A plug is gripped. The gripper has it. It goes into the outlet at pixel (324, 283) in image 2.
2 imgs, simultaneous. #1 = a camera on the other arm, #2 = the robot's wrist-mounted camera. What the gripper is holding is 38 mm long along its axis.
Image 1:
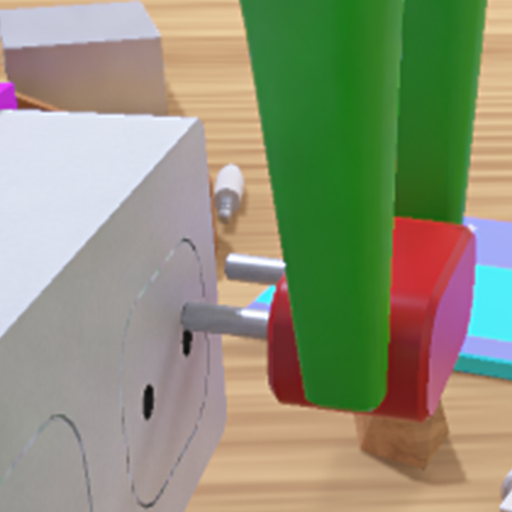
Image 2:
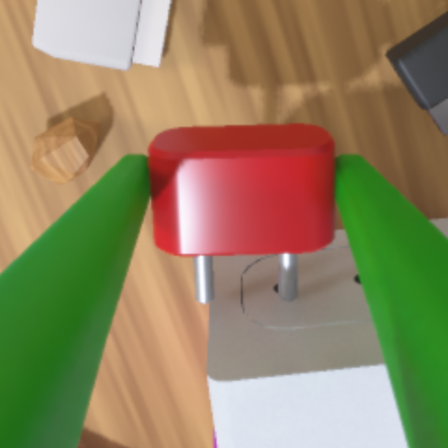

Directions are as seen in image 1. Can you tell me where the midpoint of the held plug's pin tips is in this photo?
(207, 289)

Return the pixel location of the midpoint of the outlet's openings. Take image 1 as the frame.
(168, 369)

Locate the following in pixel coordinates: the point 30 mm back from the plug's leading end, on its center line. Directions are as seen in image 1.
(398, 313)

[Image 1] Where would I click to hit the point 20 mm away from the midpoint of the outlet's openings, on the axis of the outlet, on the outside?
(306, 378)

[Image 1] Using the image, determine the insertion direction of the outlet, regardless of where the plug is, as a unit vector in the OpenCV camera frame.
[-0.99, -0.06, 0.10]

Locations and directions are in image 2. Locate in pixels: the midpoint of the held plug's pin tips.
(246, 298)

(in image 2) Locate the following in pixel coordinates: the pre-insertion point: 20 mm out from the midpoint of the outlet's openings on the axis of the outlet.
(317, 205)

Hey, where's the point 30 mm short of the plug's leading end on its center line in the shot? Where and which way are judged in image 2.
(242, 174)

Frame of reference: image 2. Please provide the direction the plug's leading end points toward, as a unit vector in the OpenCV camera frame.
[0.03, 0.98, 0.22]

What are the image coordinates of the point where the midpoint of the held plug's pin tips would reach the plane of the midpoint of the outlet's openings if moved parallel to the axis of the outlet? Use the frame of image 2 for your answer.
(247, 302)

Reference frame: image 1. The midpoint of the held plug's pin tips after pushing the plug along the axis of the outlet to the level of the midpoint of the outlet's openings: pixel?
(201, 289)

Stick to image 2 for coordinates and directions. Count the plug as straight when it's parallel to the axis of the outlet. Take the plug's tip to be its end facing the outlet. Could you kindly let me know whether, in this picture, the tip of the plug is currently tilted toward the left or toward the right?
The tip is tilted toward the left.

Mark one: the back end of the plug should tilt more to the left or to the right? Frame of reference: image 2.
left

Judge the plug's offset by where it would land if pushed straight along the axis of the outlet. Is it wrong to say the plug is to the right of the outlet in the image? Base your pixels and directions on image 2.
Yes

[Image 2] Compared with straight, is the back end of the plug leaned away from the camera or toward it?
Away from the camera

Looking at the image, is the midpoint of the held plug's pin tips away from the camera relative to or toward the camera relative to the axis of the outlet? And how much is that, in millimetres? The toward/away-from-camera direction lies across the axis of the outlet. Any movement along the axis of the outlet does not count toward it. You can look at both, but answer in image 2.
Toward, 4.7 mm

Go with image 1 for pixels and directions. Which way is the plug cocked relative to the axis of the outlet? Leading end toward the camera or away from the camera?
Away

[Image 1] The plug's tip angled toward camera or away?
away
